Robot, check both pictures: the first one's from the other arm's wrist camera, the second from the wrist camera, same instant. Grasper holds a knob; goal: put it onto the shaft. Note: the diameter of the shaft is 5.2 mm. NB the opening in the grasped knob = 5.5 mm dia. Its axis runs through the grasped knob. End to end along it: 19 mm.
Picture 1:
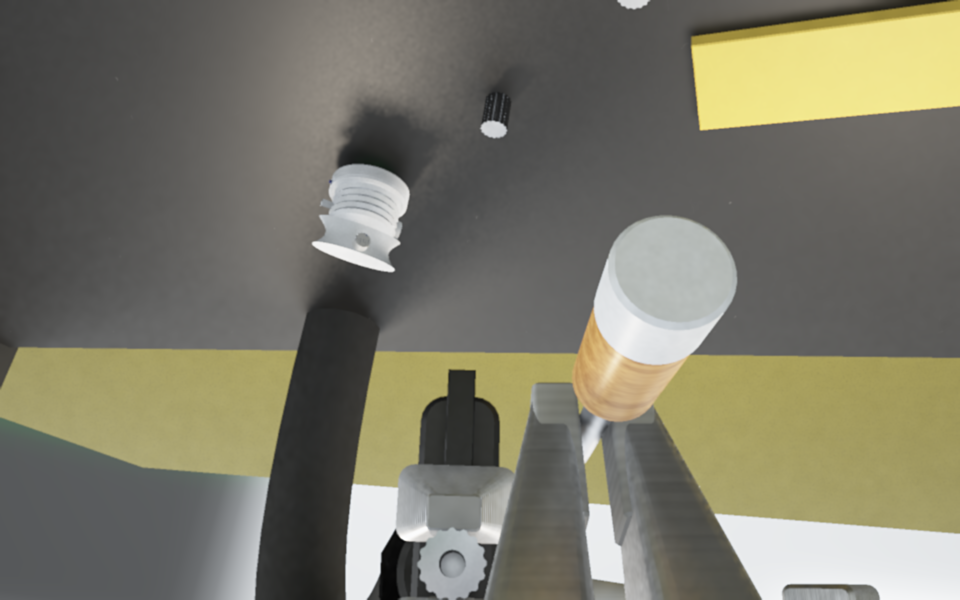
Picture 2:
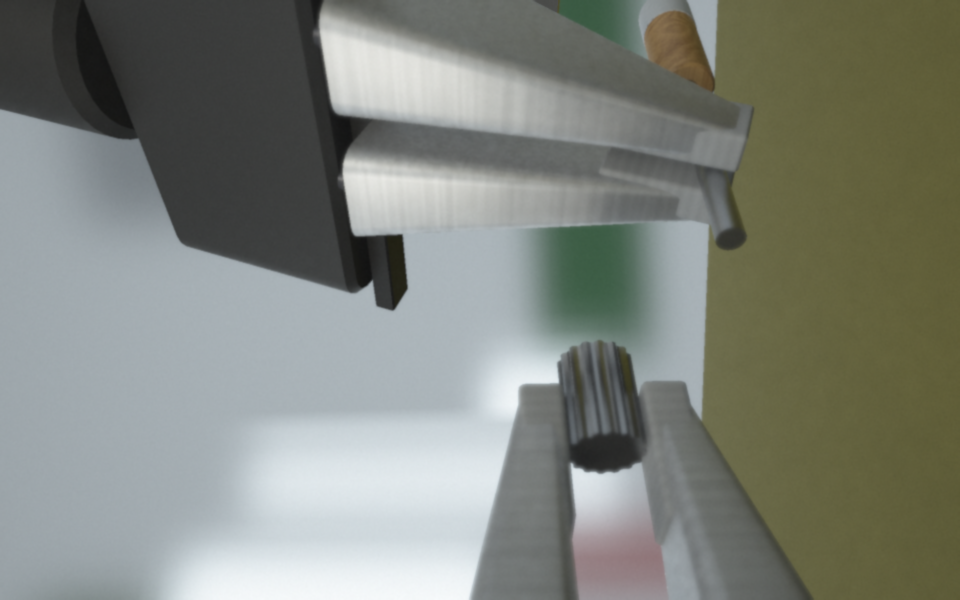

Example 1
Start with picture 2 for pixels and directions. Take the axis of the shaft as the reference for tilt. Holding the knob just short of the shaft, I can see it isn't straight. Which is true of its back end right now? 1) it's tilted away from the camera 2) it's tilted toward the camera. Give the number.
1

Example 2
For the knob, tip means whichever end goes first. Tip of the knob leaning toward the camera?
Yes

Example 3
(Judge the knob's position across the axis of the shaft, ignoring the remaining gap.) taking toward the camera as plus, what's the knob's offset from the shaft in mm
-18.4 mm

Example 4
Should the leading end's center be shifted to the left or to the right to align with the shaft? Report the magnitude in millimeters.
Right, 27.4 mm

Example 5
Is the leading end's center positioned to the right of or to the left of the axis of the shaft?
Left
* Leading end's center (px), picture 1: (452, 563)
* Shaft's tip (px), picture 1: (576, 453)
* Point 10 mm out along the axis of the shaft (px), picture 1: (571, 463)
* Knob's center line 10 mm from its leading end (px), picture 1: (452, 564)
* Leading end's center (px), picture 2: (594, 363)
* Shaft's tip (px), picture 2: (731, 239)
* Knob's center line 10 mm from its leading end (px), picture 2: (600, 407)
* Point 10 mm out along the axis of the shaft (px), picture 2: (743, 279)
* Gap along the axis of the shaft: 7.4 mm
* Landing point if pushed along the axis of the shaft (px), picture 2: (591, 334)
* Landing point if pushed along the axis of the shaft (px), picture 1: (450, 560)

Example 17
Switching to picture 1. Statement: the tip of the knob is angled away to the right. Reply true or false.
true

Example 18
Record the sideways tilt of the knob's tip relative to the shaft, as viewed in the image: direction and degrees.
Right, 2°
